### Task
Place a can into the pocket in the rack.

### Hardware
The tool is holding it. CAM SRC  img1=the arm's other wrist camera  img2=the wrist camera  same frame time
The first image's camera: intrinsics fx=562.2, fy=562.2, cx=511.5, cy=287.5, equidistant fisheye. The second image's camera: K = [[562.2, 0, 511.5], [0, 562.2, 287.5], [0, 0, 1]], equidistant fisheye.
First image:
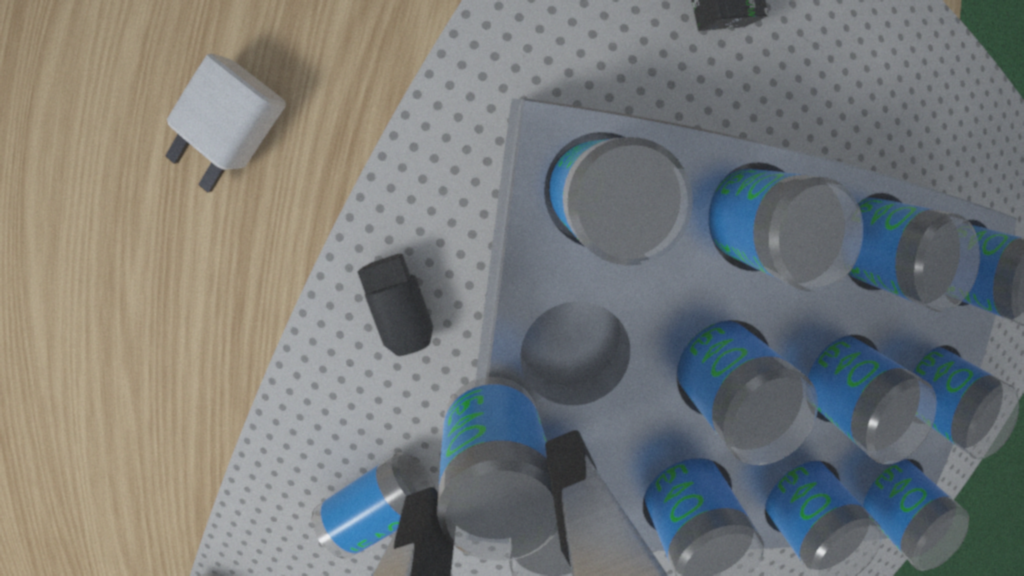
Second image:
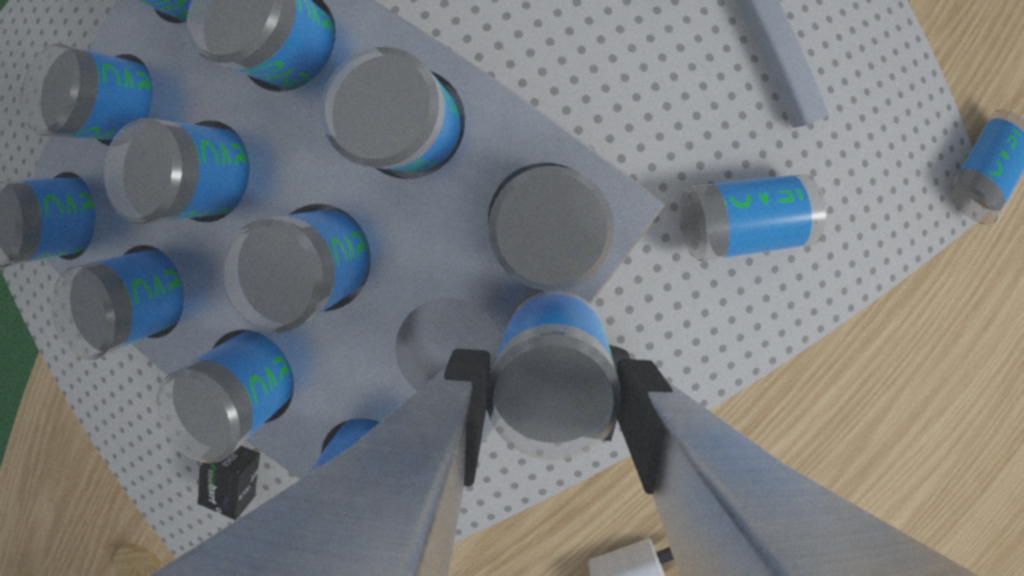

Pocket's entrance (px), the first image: (576, 355)
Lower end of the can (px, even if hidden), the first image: (490, 417)
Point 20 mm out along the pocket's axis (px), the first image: (584, 379)
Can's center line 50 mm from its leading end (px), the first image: (499, 499)
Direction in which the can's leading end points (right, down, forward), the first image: [-0.08, -0.21, 0.97]
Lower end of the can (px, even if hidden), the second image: (555, 336)
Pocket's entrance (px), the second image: (448, 351)
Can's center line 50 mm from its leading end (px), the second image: (553, 390)
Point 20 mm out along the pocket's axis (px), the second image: (440, 371)
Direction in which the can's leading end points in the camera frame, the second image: [0.08, -0.18, 0.98]
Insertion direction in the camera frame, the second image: [0.02, -0.18, 0.98]
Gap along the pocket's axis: 1.0 mm
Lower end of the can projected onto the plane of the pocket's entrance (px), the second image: (555, 335)
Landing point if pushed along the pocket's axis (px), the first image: (491, 416)
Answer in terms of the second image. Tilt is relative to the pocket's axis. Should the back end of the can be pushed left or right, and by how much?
Right, 4°
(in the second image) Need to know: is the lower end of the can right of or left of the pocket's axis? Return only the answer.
Right
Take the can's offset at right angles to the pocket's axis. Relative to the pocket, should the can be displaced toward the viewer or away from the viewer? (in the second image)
Away from the viewer
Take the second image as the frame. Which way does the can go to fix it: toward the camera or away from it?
Away from the camera, 10.5 mm.
